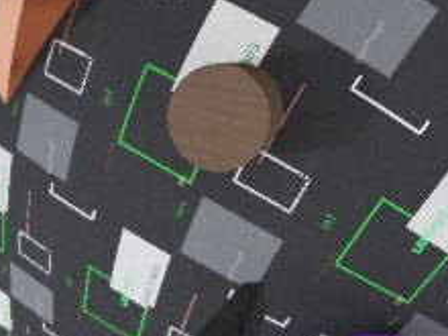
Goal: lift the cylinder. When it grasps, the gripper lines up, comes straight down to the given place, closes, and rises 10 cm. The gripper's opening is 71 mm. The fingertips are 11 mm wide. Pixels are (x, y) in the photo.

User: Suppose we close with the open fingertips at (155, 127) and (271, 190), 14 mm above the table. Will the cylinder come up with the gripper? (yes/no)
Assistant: no
